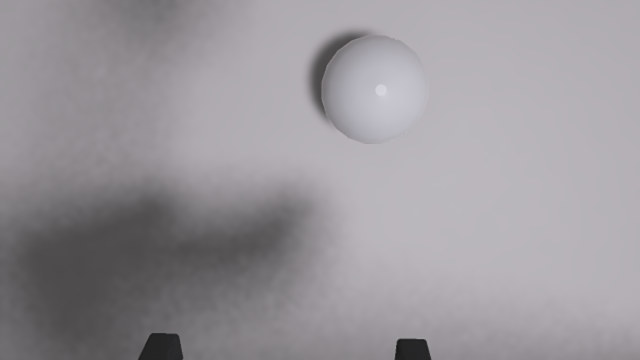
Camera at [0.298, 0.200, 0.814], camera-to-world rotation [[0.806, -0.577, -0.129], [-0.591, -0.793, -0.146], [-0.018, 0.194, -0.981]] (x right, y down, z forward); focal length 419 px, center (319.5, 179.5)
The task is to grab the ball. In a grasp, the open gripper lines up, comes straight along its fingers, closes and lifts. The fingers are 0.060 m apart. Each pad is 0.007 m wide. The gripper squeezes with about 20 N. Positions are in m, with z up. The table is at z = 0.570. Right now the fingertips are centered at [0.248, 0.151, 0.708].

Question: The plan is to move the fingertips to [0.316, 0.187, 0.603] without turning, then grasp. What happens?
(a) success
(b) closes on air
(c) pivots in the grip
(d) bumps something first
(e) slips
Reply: a

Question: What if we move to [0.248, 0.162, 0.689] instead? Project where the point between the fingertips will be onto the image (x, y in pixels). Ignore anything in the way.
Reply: [272, 286]
